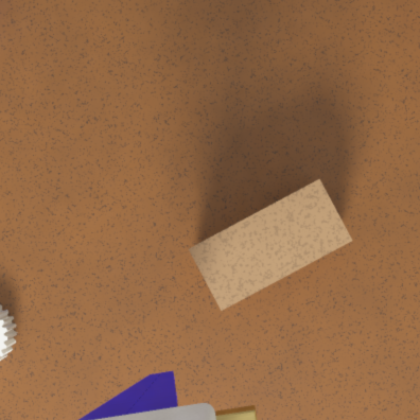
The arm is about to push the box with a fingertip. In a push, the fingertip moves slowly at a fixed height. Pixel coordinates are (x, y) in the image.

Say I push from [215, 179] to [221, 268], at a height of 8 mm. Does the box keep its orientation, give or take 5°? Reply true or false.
false

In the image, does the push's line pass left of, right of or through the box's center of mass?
Left of it

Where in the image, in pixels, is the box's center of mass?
[269, 242]
